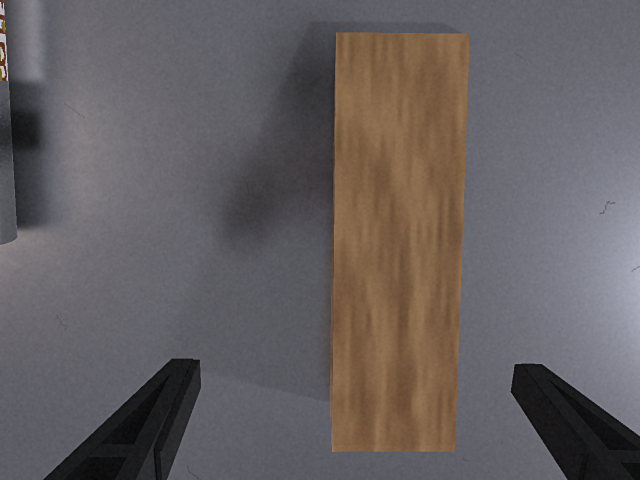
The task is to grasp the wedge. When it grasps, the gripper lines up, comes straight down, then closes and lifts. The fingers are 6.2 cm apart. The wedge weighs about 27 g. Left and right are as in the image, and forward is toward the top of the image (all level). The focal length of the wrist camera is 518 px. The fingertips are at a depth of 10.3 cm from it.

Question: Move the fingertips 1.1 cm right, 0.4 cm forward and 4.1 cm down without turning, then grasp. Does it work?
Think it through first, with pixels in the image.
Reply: Open fingertips: [273, 280] and [500, 284]
Their height above the table: 0.6 cm
Way in: clear.
The fingers overlap it by 0.9 cm from their tips.
Width at the pads: 3.2 cm
Once gripped, the pads press on it head-on.
Weight: about 27 g
Center of mass: [392, 293], 0.3 cm horizontally from the middle of where it's gripped
The pads can hold that.
Answer: Yes.
